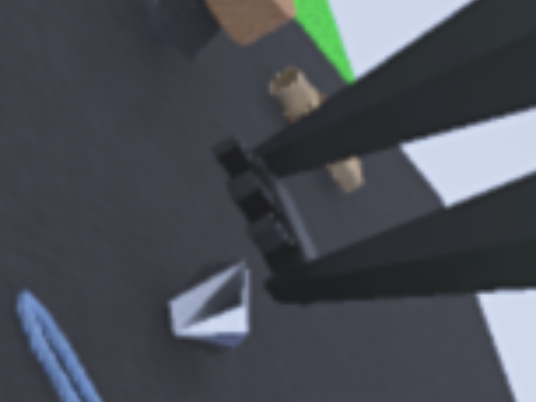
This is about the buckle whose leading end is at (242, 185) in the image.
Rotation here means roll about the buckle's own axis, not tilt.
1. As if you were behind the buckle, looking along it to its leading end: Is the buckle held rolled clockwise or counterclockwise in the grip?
Clockwise
